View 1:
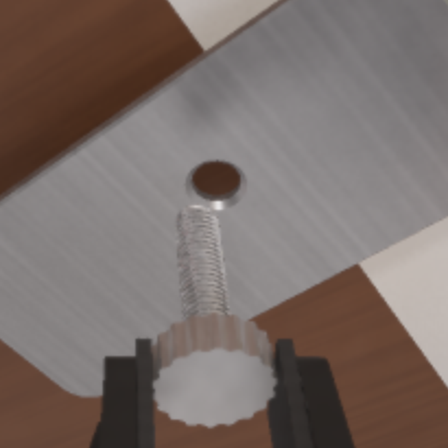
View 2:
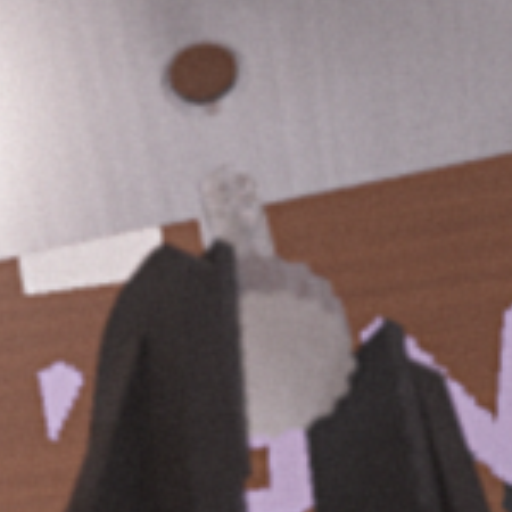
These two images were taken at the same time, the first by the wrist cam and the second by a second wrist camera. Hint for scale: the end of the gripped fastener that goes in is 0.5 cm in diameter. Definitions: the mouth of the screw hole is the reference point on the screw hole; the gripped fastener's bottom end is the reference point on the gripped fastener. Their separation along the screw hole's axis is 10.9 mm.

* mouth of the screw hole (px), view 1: [216, 185]
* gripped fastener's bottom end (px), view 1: [196, 220]
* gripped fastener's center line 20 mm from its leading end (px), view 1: [210, 358]
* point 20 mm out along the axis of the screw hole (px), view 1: [214, 299]
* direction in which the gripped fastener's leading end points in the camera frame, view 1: [-0.02, -0.74, 0.68]
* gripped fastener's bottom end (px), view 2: [226, 191]
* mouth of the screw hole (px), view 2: [204, 79]
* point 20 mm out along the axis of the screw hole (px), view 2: [244, 216]
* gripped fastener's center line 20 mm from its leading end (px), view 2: [257, 334]
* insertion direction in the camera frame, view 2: [-0.11, -0.59, 0.80]
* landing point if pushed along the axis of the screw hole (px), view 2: [206, 119]
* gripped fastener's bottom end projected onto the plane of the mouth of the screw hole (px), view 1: [198, 162]
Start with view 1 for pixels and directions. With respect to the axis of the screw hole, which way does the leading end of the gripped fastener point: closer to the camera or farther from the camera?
closer
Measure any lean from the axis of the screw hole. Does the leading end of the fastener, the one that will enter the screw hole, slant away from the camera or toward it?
toward
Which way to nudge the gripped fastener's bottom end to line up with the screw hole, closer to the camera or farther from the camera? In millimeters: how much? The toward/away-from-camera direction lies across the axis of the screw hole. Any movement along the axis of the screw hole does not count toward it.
farther, 3 mm
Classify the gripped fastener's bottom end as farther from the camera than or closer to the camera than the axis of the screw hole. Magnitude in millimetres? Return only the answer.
closer, 3 mm
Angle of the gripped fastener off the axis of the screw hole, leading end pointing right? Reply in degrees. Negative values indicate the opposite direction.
-5
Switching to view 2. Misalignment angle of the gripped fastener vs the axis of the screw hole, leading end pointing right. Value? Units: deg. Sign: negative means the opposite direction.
2
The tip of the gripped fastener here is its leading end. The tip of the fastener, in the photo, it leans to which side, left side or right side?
right
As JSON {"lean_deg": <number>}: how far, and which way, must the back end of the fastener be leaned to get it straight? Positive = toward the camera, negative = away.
{"lean_deg": -6}
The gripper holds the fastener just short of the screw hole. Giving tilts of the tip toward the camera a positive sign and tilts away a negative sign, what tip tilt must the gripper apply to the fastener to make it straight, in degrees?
+6°
